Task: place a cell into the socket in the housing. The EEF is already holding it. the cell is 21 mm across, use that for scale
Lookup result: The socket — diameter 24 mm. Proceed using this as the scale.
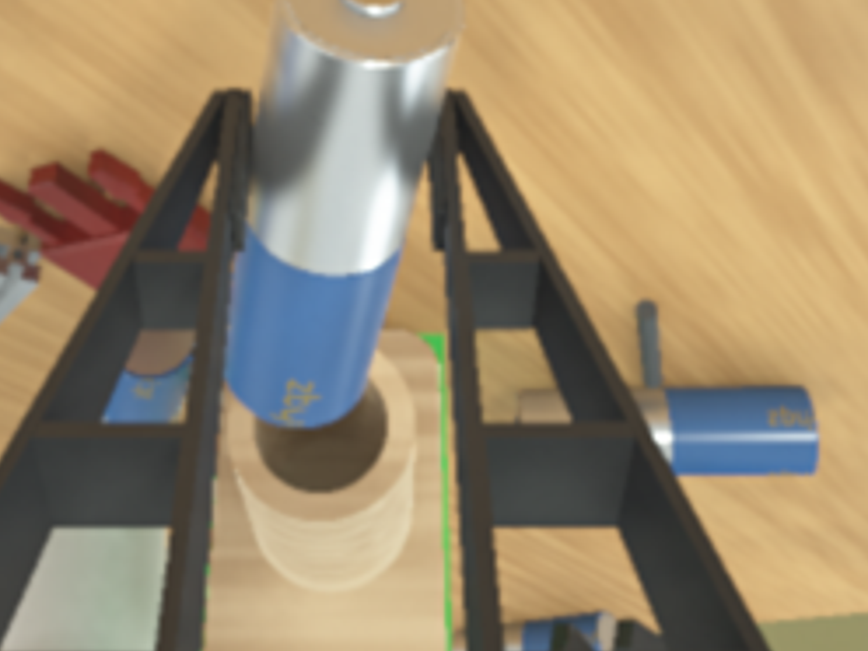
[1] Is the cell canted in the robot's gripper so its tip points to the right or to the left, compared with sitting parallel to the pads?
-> Left

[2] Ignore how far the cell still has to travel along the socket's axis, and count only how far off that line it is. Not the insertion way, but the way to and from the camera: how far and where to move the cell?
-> 7.7 mm farther from the camera

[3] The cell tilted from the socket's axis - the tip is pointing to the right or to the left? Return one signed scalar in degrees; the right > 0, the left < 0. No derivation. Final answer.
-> -12

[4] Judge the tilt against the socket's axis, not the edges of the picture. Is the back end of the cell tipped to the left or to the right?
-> right

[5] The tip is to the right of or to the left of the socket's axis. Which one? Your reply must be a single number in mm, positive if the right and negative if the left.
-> -2.5

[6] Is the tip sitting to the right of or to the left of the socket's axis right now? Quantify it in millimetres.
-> 2.5 mm left

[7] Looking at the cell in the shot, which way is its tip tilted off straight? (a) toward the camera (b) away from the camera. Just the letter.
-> a

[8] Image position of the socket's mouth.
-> (320, 424)

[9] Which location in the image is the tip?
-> (295, 362)

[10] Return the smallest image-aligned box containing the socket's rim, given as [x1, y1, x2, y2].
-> [253, 358, 388, 493]

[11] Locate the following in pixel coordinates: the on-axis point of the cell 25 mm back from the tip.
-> (318, 253)

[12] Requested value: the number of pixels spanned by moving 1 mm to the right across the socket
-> 5.7

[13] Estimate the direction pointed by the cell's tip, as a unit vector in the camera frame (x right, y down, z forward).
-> [-0.15, 0.75, 0.65]

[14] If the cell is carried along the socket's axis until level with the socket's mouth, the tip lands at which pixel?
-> (313, 470)
